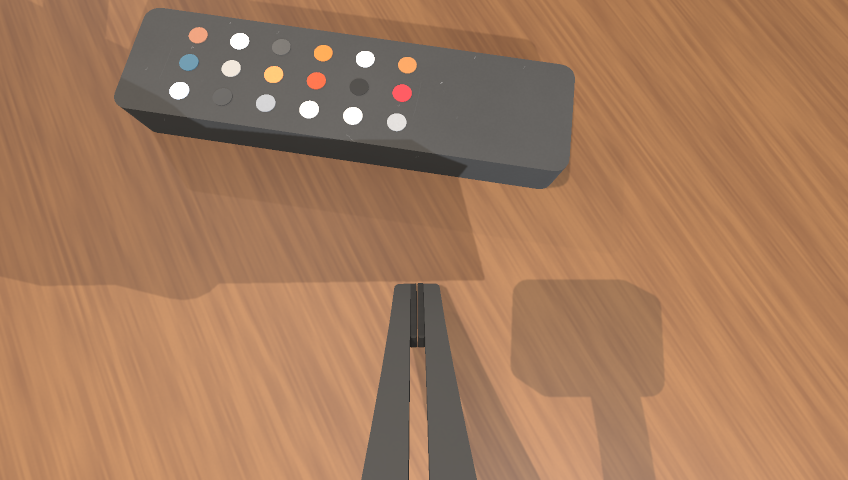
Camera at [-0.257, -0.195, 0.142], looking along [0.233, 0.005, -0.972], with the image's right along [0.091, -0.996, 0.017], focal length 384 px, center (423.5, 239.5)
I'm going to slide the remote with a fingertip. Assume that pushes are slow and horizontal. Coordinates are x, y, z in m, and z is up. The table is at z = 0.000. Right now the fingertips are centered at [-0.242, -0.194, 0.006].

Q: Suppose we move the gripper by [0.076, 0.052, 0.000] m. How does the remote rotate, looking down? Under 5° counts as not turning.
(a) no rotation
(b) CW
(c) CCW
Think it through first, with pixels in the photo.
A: The push goes from [417, 288] to [306, 88].
In the photo, it goes mostly up.
The center of mass is at [352, 99]. Projected to the push's height, it's at [353, 104].
The push's line passes left of the center of mass.
Pushing up, left of the center of mass, turns it clockwise.
Answer: b

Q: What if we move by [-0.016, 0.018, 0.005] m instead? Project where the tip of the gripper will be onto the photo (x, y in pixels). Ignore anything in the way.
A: [358, 328]
